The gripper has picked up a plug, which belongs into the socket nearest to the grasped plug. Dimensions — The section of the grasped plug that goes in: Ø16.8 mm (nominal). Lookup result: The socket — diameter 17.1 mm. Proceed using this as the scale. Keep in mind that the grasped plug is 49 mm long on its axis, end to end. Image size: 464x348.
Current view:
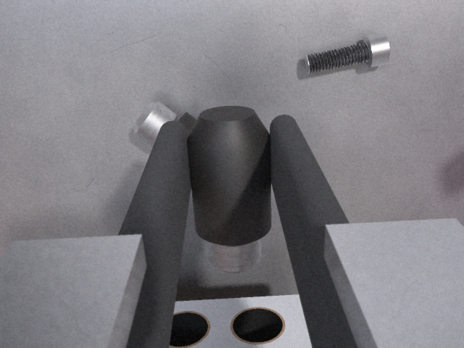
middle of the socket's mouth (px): (257, 324)
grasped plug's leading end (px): (235, 262)
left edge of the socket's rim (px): (232, 326)
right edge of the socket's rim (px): (282, 323)
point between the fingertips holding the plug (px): (229, 154)
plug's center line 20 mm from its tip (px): (232, 207)
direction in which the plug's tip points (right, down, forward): [0.05, 0.91, 0.40]
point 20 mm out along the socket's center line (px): (254, 275)
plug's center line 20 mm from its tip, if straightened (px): (230, 206)
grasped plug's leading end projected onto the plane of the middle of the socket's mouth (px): (240, 326)
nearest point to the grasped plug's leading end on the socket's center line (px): (253, 260)

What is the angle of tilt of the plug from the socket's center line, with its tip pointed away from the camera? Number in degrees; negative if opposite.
2

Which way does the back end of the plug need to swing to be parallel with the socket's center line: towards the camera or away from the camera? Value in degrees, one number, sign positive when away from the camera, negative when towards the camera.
2

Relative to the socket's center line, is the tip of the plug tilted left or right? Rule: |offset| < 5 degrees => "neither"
neither

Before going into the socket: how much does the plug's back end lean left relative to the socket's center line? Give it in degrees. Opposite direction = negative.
-1

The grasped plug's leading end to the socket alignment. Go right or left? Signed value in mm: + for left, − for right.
-6

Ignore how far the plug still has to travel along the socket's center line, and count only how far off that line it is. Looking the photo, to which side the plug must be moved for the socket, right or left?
Right
